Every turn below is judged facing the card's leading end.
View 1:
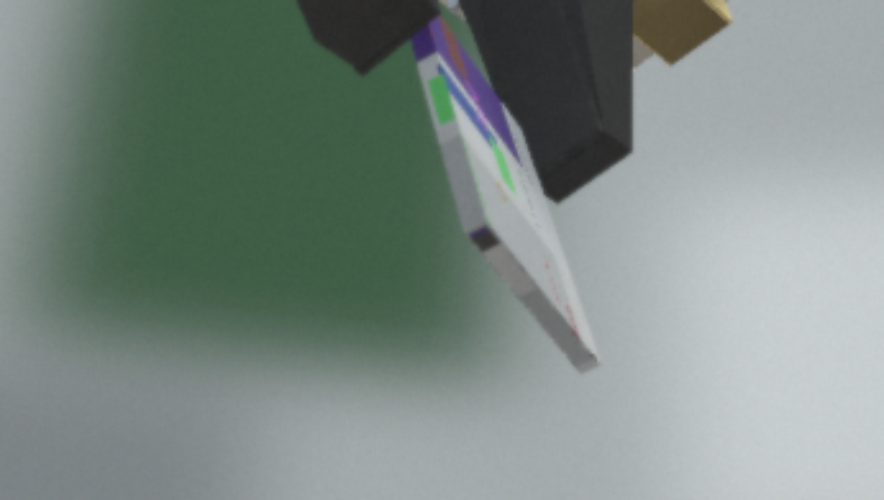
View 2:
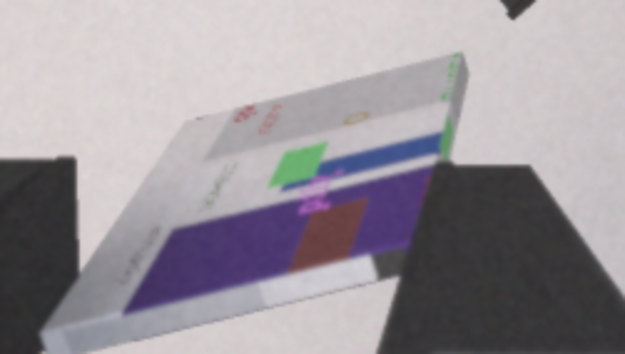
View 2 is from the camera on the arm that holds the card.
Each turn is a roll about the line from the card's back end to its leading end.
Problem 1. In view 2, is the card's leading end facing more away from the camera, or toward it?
away

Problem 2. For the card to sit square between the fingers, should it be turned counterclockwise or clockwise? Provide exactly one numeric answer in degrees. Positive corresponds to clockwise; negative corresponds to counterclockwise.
-15
